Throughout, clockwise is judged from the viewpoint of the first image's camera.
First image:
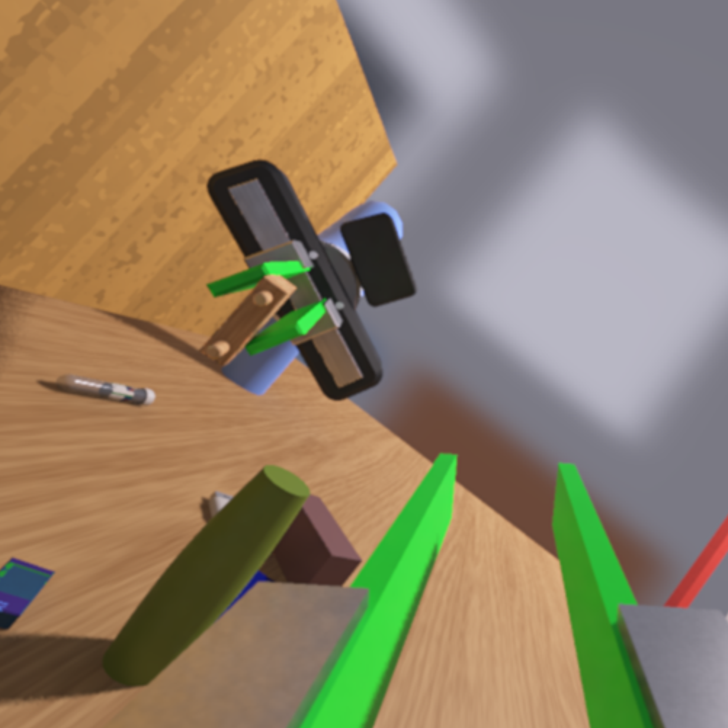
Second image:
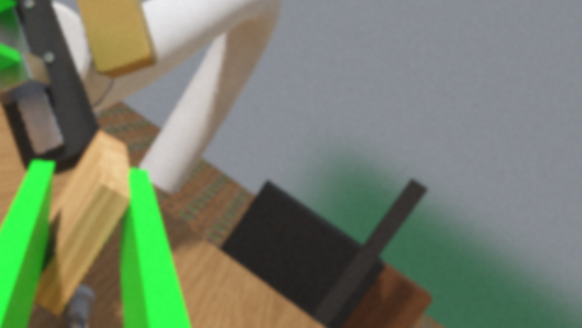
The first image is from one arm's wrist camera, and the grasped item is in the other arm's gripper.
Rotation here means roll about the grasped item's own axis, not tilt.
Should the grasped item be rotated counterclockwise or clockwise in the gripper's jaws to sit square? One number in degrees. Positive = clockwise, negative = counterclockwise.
26
